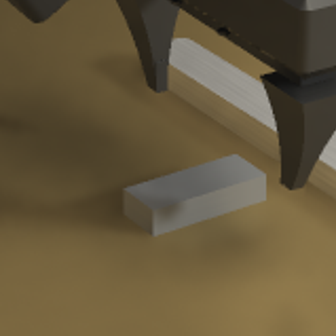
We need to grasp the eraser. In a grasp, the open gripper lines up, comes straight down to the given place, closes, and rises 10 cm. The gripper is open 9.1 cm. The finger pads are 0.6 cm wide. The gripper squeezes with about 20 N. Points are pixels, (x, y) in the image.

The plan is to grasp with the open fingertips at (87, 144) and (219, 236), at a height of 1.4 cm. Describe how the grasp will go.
The fingers miss it, and close on air.
